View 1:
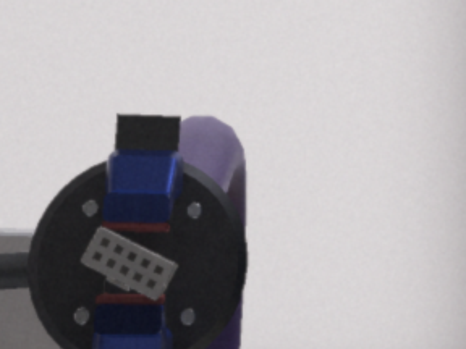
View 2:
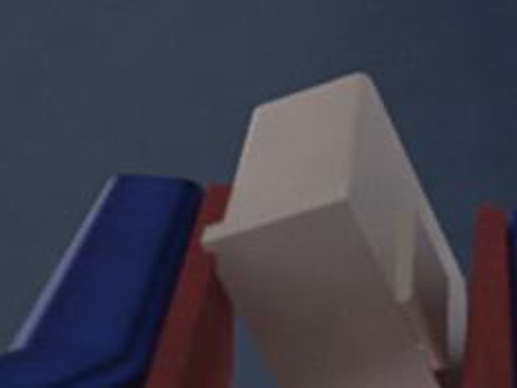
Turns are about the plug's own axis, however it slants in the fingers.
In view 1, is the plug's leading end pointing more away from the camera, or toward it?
Toward

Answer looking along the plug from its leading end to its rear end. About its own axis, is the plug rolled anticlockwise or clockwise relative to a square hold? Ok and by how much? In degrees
25° clockwise

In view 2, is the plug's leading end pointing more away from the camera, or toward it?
Away

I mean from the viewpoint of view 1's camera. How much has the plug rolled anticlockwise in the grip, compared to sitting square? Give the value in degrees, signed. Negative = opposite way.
-25
